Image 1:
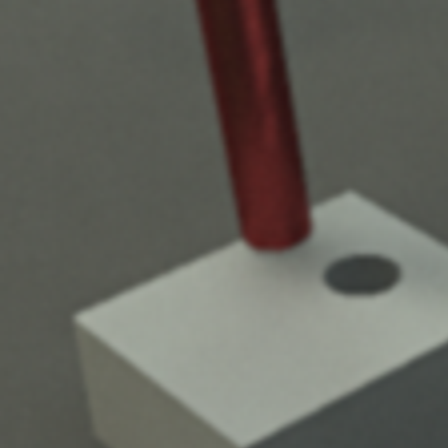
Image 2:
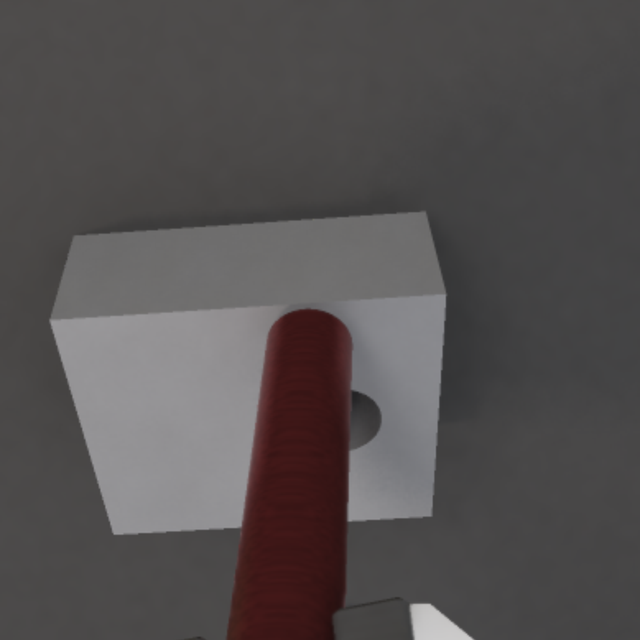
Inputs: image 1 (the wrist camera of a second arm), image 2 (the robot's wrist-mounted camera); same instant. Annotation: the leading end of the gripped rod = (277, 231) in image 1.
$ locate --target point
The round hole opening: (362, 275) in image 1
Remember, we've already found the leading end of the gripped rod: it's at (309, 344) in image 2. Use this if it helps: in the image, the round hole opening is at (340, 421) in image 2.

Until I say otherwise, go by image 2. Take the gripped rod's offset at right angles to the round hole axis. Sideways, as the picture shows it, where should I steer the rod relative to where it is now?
Further right

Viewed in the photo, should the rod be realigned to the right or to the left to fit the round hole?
Right

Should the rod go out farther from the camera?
Yes

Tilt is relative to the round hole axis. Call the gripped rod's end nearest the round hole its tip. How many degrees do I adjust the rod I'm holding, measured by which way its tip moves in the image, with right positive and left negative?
-5°
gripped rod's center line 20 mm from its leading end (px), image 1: (255, 108)
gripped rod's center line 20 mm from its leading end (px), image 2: (300, 457)
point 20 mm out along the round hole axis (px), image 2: (350, 530)
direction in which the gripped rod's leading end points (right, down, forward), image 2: [0.07, -0.72, 0.70]
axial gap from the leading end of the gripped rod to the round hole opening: 2 mm
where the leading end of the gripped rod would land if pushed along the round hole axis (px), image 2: (308, 334)
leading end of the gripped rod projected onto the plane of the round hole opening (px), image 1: (278, 244)

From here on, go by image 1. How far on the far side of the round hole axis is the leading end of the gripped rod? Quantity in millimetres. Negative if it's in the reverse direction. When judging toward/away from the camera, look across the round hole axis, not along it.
+10

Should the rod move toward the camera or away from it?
toward
